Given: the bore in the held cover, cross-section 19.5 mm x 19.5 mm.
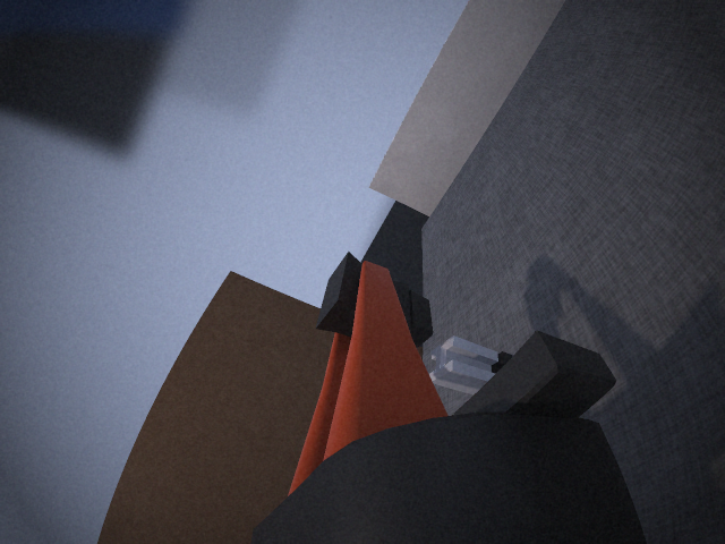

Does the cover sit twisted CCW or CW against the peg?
It sits twisted 13° CCW.

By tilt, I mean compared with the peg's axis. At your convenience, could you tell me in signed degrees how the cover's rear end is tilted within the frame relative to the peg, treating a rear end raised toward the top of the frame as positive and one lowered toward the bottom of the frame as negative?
+4°

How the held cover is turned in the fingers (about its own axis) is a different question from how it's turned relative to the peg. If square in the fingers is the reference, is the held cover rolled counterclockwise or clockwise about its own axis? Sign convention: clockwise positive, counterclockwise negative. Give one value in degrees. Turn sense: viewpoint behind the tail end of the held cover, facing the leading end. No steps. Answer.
6

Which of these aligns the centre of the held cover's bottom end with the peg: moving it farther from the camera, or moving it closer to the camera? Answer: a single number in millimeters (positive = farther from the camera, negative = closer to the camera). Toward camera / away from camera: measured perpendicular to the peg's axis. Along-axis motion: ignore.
-5.8

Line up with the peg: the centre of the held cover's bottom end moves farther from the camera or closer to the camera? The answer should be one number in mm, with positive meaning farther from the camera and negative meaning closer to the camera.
-5.8

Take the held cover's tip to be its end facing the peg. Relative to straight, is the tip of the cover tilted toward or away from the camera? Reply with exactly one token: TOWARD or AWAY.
AWAY

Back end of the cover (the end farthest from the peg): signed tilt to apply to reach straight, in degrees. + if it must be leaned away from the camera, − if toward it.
7°
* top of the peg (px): (438, 358)
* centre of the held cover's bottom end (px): (415, 329)
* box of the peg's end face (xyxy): [429, 340, 447, 375]
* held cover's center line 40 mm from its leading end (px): (342, 293)
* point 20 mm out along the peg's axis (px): (401, 345)
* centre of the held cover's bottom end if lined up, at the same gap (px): (413, 349)
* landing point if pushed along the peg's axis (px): (439, 338)
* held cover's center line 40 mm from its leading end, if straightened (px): (337, 299)
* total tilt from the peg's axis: 8°
